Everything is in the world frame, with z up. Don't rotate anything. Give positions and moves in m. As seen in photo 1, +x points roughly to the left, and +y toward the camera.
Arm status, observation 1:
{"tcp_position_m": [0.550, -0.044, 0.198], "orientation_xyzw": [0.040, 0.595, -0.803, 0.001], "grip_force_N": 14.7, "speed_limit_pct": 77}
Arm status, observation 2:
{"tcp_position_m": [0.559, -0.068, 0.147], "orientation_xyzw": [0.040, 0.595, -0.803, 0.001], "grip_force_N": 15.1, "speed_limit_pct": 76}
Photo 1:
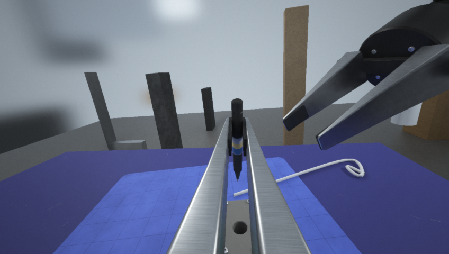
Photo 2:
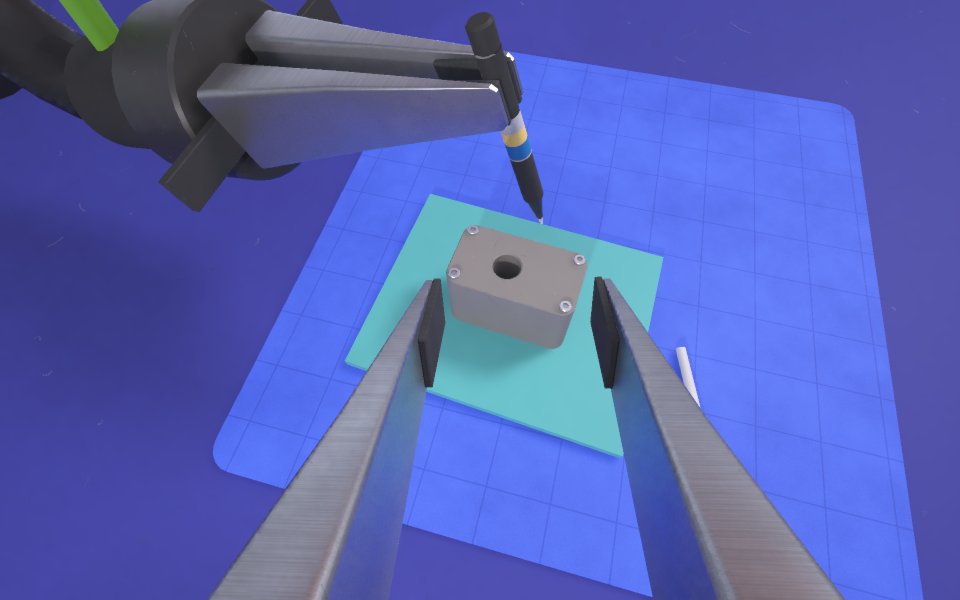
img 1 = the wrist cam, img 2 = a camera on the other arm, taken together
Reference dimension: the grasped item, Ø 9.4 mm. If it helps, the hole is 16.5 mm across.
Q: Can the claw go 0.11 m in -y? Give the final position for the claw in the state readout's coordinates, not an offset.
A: [0.559, -0.178, 0.147]
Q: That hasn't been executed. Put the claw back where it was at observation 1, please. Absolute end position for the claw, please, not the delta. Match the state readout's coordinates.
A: [0.550, -0.044, 0.198]
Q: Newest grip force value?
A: 15.1 N
